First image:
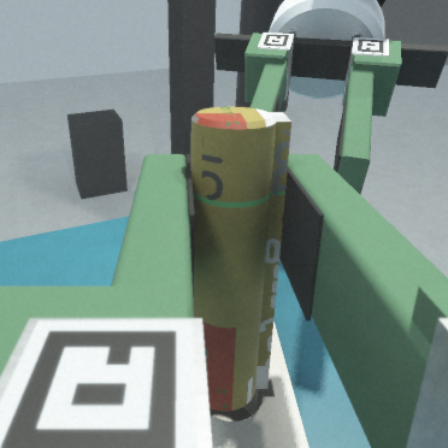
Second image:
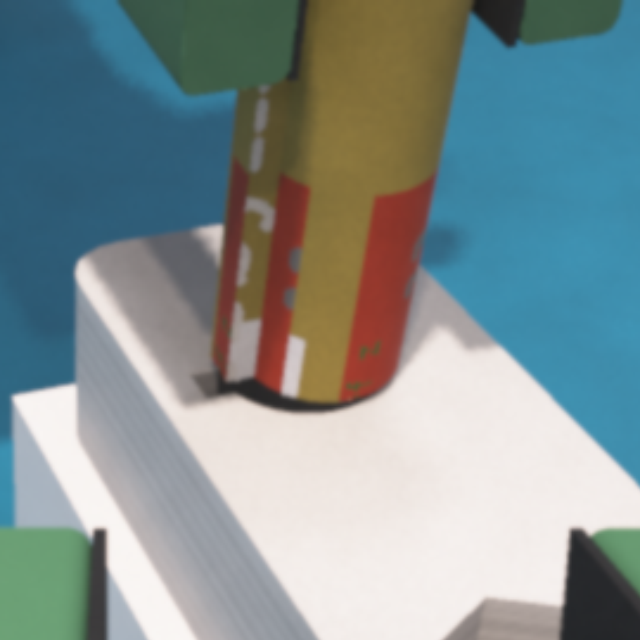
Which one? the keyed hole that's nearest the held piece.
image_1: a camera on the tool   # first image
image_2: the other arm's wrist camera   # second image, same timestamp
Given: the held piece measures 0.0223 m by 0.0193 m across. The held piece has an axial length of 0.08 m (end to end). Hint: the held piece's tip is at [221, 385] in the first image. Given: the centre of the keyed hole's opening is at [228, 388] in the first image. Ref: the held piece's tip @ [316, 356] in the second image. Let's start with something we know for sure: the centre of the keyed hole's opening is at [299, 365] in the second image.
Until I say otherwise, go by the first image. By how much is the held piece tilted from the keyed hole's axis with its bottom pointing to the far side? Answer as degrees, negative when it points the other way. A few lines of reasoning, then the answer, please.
Bottom at [221, 385]
50 mm back along its center line: [228, 231]
If it were straight, that would be at [228, 242]
The difference has a component of 12.1 px to the far side
At about 2.33 px/mm, that's 12.1 / 2.33 = 5.2 mm
Its top leans asin(5.2 / 50) = 6° that way, so its bottom points to the near side
So: -6
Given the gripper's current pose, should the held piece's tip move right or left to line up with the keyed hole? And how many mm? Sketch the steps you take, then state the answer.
Bottom at [221, 385], keyed hole at [228, 388]
Gap along the axis ≈ 1.0 mm
Pushed straight in, it lands at [221, 387]
Its miss has a component of 7.1 px left
Scale that way ≈ 3.47 px/mm
Offset = 7.1 / 3.47 = 2.0 mm
So: 2.0 mm right
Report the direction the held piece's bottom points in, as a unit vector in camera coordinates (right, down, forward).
[0.00, 0.94, 0.33]
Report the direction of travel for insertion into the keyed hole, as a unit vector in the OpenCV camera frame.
[0.01, 0.91, 0.42]
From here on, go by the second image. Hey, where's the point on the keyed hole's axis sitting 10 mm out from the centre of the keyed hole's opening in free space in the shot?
[306, 291]
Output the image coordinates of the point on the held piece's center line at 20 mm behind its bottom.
[339, 213]
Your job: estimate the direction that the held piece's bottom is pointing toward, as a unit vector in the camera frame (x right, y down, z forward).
[-0.04, 0.69, 0.72]
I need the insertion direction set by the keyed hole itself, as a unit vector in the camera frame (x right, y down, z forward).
[-0.02, 0.76, 0.64]
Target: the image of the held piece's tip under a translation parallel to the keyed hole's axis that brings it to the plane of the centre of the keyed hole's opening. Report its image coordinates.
[315, 363]
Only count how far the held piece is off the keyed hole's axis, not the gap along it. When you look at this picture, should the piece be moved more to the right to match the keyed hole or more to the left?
left
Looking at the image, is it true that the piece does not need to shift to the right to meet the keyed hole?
Yes
